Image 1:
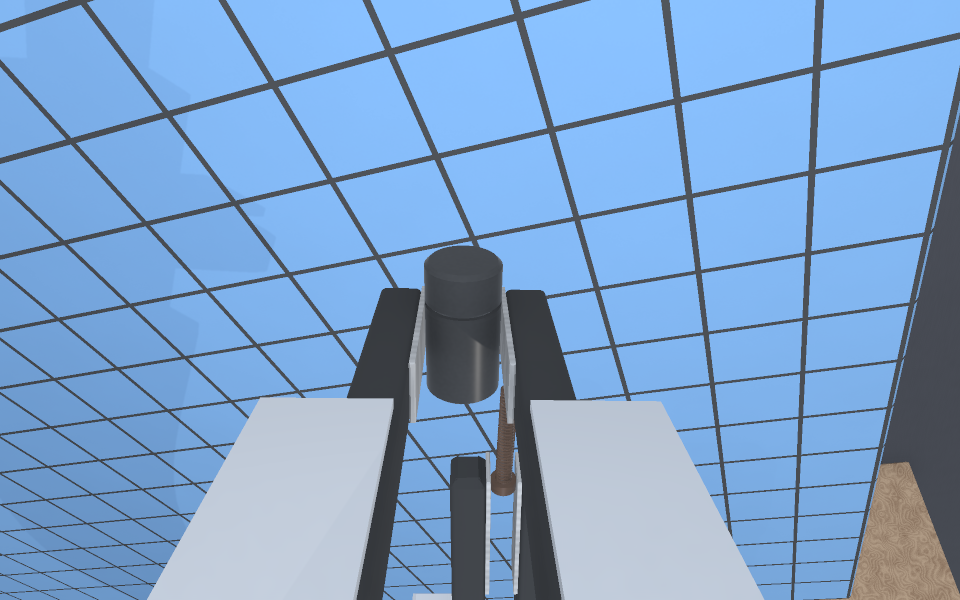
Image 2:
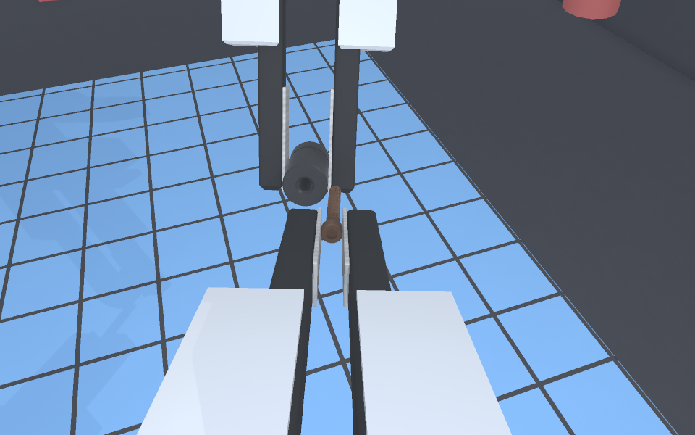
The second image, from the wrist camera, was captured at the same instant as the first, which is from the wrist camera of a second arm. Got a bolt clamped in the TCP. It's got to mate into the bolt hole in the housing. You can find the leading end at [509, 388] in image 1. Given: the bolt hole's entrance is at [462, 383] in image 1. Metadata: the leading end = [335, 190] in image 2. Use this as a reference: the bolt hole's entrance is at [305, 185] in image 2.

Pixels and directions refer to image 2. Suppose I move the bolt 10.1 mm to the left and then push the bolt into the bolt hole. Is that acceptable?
Not yet. Swing the bolt's back end 3° toward the viewer, pivoting on its leading end. Then make that move, and guide it straight in.
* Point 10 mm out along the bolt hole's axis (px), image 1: [462, 421]
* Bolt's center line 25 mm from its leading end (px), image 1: [503, 472]
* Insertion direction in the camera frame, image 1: [0.02, -0.88, -0.48]
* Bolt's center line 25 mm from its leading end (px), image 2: [332, 226]
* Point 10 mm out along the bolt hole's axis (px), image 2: [302, 196]
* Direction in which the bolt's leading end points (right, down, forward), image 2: [0.01, -0.45, 0.89]
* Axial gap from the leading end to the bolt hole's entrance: 1.9 mm
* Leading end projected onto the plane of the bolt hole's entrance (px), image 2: [335, 188]
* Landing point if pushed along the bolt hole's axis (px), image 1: [510, 381]
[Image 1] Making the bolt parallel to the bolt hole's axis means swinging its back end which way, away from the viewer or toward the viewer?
Toward
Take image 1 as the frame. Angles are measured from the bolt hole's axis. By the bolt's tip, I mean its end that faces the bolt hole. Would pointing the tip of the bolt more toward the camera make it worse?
Yes
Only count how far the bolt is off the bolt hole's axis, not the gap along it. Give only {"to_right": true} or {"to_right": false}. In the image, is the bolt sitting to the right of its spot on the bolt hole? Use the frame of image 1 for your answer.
{"to_right": true}
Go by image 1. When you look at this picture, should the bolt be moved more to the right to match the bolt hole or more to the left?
left
